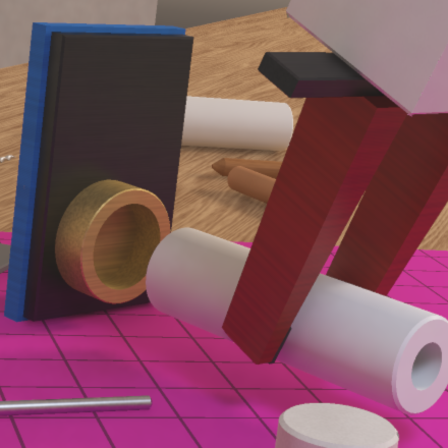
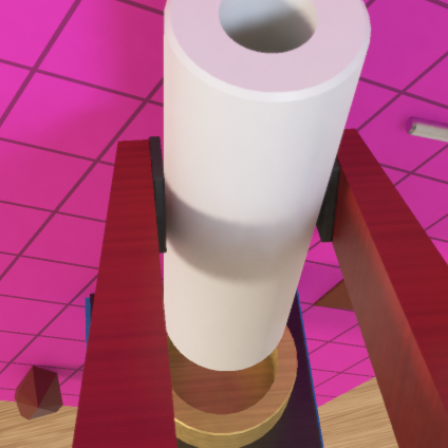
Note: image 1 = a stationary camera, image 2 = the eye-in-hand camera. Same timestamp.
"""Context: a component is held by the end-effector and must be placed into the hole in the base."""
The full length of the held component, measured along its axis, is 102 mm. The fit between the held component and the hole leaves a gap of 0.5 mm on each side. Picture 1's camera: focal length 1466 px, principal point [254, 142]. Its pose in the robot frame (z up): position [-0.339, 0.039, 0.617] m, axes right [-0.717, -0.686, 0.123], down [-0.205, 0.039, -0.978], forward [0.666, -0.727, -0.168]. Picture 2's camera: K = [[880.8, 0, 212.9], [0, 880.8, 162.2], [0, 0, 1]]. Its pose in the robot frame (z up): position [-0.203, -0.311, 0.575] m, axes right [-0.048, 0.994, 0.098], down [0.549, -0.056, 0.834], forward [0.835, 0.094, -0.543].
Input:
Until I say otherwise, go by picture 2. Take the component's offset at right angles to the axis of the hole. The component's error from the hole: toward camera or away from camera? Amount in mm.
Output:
Away from camera, 1.4 mm.
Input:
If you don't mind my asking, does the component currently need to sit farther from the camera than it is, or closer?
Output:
closer
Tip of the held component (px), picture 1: [179, 270]
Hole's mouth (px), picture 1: [127, 246]
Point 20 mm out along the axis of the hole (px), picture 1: [167, 262]
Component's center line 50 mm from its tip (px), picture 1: [291, 314]
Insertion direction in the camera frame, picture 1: [-0.72, -0.20, 0.67]
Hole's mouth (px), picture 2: [220, 357]
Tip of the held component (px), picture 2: [225, 311]
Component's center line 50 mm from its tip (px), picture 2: [240, 204]
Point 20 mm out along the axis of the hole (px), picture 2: [225, 327]
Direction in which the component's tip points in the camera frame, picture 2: [-0.05, 0.55, 0.83]
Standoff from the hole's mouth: 25.6 mm
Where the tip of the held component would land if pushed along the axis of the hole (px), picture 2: [219, 351]
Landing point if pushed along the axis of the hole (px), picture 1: [127, 250]
